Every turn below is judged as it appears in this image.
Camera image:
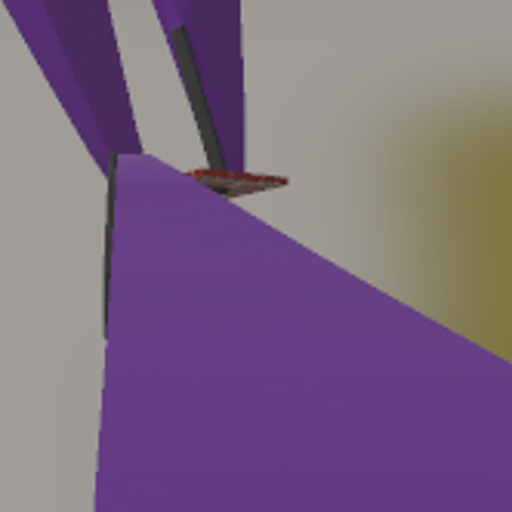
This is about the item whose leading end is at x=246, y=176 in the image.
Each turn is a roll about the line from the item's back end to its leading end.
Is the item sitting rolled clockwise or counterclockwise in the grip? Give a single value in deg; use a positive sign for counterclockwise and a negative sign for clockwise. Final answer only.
-20
